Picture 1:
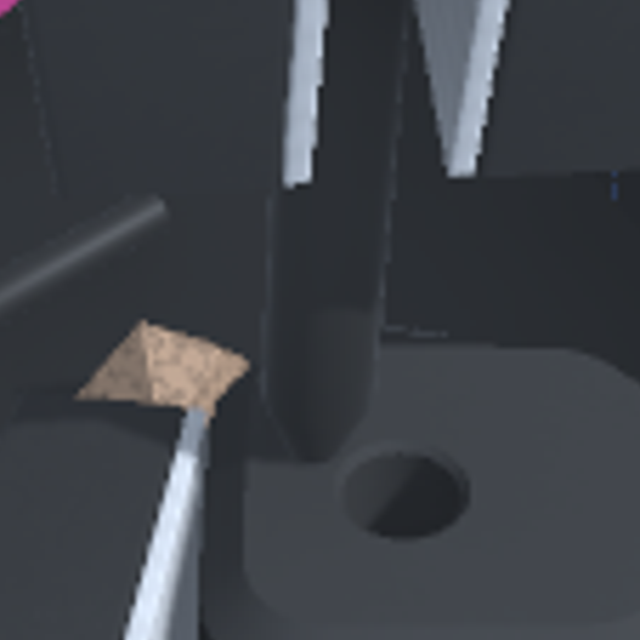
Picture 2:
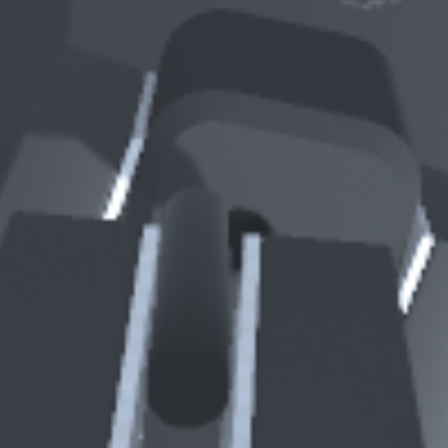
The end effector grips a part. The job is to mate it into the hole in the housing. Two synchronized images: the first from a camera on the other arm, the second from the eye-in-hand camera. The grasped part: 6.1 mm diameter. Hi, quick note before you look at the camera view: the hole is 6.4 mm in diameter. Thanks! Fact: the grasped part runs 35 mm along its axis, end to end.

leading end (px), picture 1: (314, 443)
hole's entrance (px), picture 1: (402, 488)
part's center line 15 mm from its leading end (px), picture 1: (330, 216)
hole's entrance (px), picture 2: (238, 243)
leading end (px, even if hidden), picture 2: (195, 203)
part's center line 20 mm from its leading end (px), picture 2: (192, 296)
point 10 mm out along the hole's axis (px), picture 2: (236, 292)
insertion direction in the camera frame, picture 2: [-0.03, -0.22, 0.97]
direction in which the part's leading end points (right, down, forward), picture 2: [-0.06, -0.18, 0.98]
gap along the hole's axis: 0 mm
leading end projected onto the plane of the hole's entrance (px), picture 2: (196, 202)
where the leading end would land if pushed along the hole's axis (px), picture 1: (314, 446)
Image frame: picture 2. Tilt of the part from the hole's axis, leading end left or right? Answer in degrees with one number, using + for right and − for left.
-1
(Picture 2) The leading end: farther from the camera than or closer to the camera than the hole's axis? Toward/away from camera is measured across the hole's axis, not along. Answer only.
closer
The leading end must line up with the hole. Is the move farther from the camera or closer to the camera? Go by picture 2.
farther
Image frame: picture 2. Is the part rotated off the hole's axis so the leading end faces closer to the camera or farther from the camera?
farther
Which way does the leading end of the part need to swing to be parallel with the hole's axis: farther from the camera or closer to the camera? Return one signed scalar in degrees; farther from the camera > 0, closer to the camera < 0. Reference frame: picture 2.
-2
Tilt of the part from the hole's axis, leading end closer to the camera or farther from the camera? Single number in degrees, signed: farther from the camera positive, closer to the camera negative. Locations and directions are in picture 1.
-3
